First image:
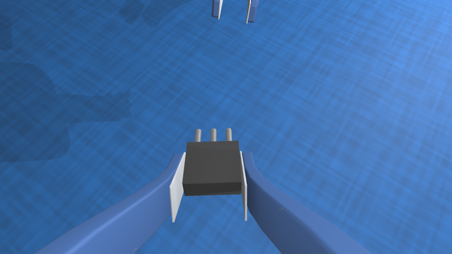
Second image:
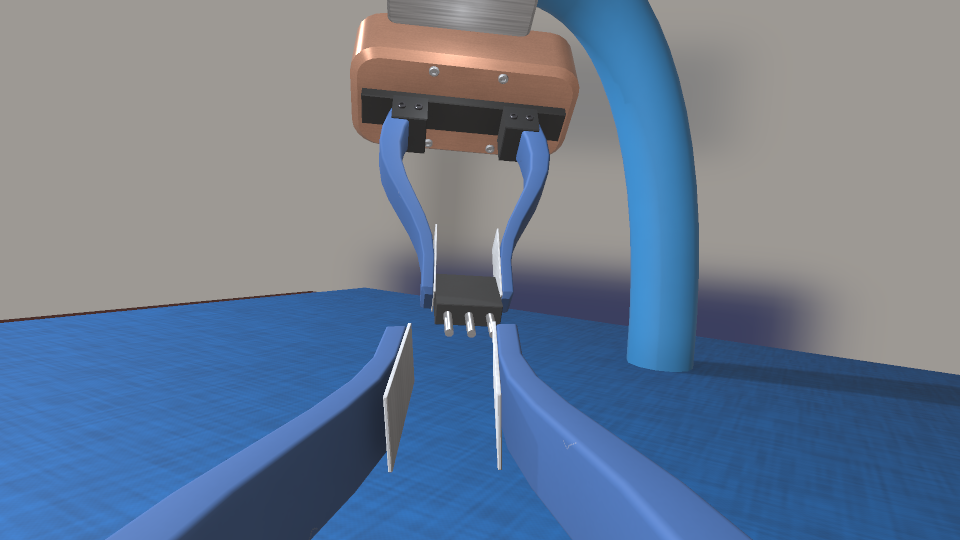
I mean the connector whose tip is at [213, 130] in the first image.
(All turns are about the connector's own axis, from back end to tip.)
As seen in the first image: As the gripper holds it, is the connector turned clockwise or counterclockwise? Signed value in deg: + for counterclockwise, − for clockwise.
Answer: 0.0
